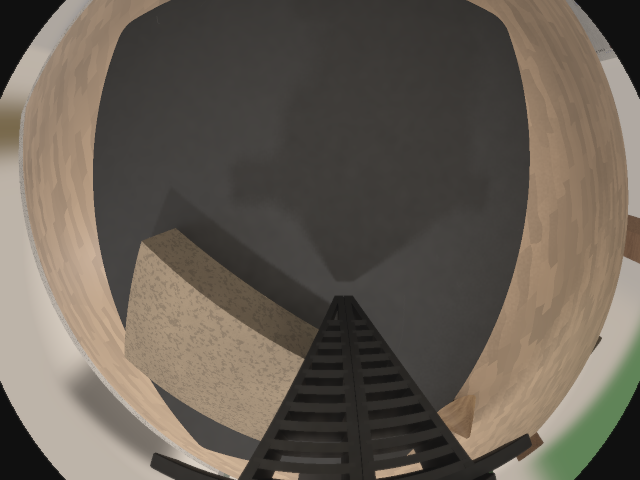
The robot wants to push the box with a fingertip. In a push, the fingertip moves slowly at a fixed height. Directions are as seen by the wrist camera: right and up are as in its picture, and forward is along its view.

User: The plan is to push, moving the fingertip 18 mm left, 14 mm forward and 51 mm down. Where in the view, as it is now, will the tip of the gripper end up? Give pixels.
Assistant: (309, 370)

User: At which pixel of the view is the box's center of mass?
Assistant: (220, 366)

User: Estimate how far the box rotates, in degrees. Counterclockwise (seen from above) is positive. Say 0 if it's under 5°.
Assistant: -20
